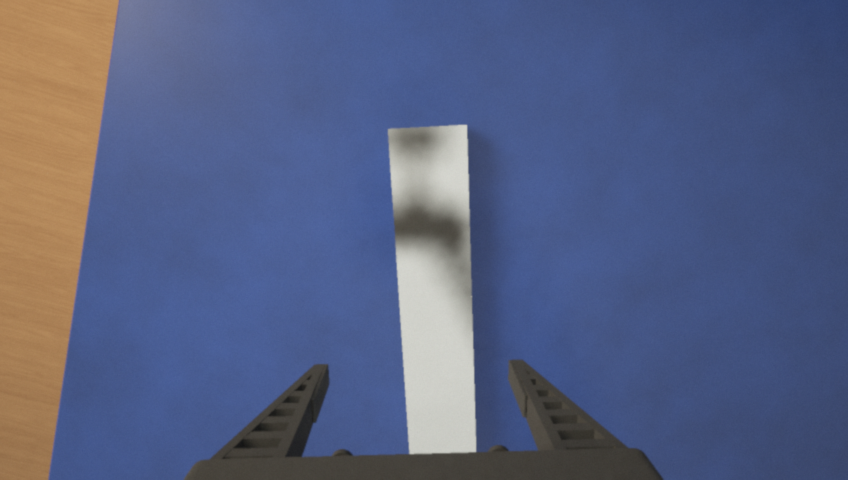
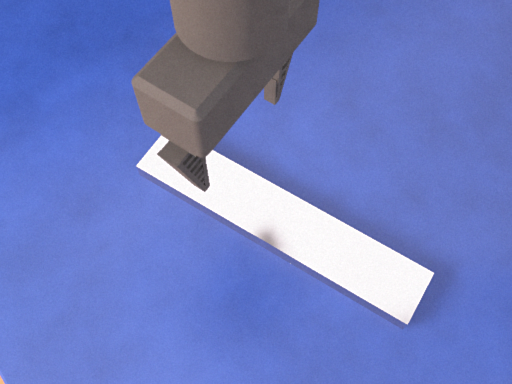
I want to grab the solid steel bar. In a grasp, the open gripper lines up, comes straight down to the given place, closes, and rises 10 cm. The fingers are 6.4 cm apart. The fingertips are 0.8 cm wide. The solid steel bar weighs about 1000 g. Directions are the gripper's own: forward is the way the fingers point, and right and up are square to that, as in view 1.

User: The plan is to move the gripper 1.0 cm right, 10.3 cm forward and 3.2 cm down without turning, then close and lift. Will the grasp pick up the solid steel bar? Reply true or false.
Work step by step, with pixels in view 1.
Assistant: Open fingertips: (382, 332) and (488, 330)
Their height above the table: 0.8 cm
Way in: clear.
The fingers overlap it by 0.6 cm from their tips.
Width at the pads: 4.1 cm
Once gripped, the pads press on it head-on.
Weight: about 1000 g
Center of mass: (436, 319), 0.8 cm horizontally from the middle of where it's gripped
The pads can hold that.
Answer: true
